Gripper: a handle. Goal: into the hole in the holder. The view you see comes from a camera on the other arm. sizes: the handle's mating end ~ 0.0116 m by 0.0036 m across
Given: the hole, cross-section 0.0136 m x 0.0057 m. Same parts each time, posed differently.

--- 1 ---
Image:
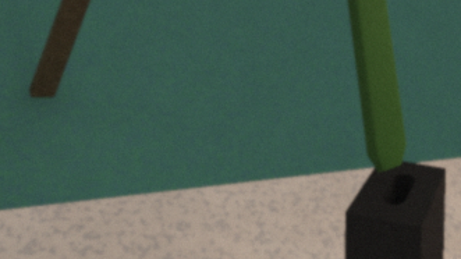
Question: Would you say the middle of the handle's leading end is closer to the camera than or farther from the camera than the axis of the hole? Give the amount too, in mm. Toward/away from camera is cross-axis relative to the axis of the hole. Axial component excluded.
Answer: Closer, 1 mm

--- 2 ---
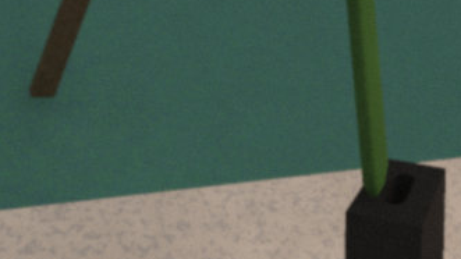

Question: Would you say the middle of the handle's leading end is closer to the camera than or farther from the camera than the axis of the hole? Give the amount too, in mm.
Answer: Closer, 1 mm

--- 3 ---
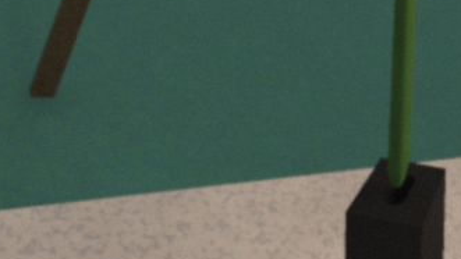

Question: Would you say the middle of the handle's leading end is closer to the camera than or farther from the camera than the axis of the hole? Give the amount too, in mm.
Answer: Closer, 2 mm

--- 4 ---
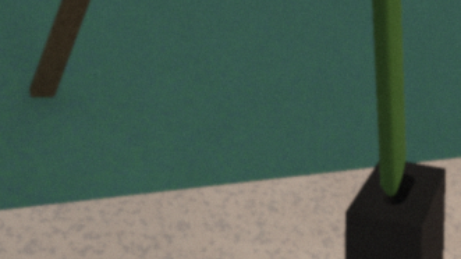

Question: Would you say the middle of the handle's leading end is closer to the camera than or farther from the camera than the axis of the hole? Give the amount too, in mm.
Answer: Closer, 6 mm

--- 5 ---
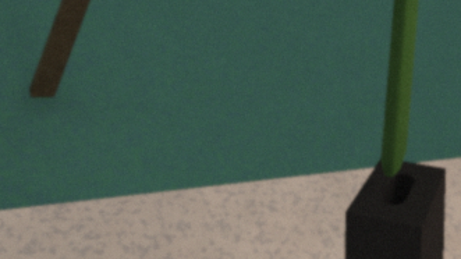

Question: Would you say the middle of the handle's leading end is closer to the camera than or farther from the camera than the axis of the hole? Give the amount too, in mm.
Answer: 0 mm

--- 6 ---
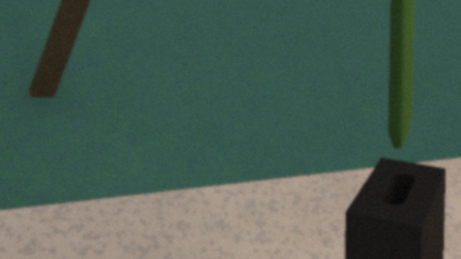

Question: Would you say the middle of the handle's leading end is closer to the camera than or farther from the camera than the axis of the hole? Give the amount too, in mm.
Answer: 0 mm

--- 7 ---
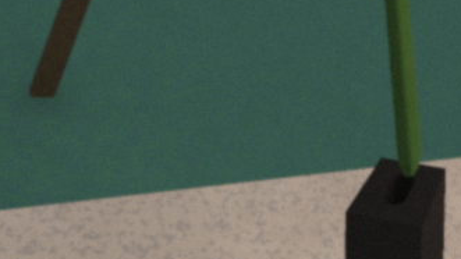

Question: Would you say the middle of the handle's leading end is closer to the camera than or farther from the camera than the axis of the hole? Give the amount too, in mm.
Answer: Closer, 2 mm
